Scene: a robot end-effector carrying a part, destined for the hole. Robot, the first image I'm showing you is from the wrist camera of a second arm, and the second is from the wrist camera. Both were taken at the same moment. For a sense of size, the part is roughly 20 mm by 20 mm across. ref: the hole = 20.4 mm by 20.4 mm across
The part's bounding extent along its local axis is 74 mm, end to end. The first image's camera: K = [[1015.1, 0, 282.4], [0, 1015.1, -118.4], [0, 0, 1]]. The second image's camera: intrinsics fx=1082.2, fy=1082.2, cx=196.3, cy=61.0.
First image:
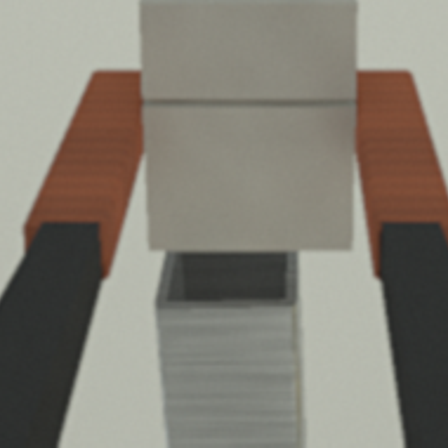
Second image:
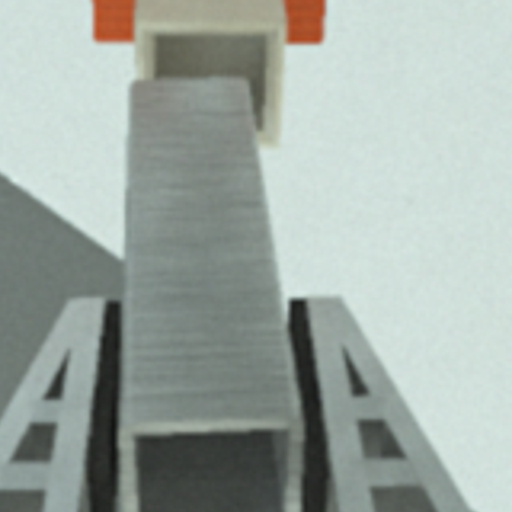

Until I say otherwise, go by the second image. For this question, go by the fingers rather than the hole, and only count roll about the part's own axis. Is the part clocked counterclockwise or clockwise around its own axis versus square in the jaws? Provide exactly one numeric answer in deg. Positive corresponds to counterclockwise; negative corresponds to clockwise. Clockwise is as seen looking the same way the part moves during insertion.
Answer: 0
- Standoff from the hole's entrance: 11.9 mm

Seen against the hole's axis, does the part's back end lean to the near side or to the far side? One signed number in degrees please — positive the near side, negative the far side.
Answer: 0

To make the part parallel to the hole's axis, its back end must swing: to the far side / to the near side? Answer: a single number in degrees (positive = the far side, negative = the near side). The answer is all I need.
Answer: 0
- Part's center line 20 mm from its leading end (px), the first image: (236, 378)
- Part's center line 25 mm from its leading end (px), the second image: (195, 218)
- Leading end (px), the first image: (230, 263)
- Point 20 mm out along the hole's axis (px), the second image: (211, 149)
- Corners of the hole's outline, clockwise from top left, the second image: (152, 37), (268, 37), (264, 135), (153, 135)

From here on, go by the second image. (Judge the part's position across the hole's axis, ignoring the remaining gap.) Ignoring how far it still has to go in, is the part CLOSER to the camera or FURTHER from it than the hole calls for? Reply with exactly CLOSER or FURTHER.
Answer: FURTHER
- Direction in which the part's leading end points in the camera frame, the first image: [-0.04, -0.97, -0.26]
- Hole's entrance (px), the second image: (209, 87)
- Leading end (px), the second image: (189, 129)
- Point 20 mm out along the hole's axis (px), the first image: (254, 316)

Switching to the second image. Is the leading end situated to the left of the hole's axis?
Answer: Yes

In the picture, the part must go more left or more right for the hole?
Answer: More right
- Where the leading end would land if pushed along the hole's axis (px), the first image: (229, 191)
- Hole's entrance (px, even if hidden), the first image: (253, 196)
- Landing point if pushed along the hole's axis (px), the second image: (189, 93)
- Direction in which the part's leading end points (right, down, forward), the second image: [-0.04, -0.48, 0.88]
